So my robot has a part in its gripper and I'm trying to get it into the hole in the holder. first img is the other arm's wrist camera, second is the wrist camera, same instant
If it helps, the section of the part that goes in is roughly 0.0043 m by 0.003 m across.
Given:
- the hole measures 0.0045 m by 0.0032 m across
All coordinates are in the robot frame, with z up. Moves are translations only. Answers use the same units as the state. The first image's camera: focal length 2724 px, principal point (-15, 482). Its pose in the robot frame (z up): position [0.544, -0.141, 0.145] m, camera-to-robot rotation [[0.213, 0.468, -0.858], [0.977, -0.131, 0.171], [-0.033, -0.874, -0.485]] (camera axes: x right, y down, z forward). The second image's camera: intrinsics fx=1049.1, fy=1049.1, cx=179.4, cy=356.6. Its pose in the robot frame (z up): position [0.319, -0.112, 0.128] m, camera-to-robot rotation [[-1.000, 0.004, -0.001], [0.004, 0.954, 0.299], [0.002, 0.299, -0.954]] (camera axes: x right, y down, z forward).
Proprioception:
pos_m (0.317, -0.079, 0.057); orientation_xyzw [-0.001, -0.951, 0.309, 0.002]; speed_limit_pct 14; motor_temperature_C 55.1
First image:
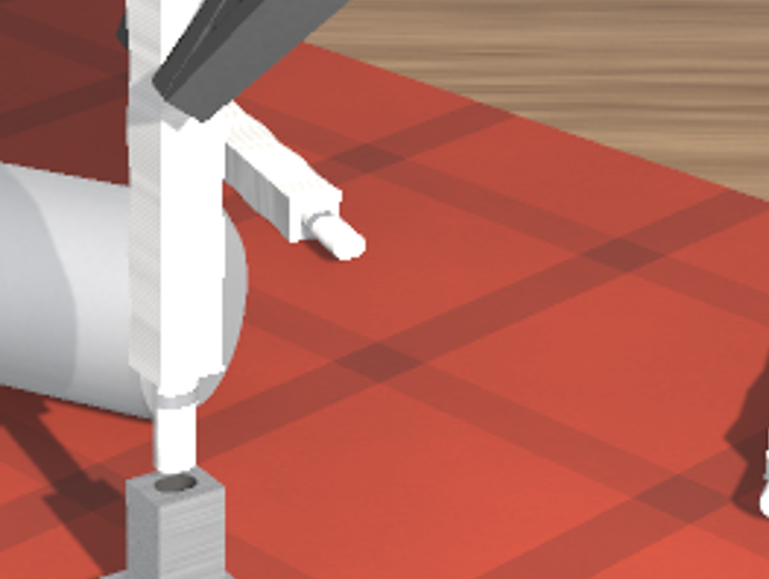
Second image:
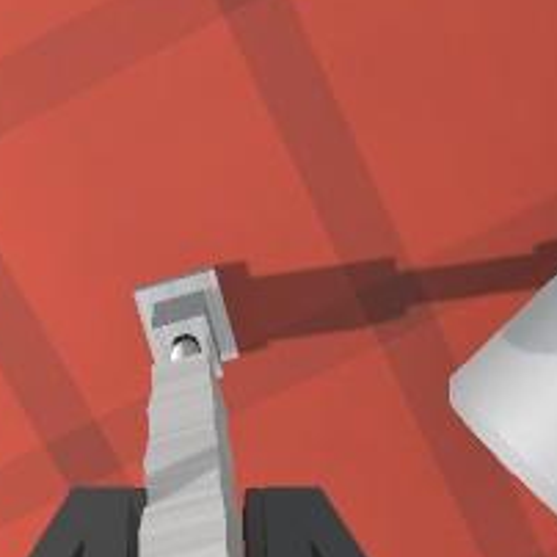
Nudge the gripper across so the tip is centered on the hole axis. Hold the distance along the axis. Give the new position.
(0.317, -0.079, 0.057)
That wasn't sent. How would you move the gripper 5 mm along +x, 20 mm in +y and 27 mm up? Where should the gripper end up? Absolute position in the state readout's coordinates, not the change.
(0.322, -0.059, 0.084)
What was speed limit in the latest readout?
14%
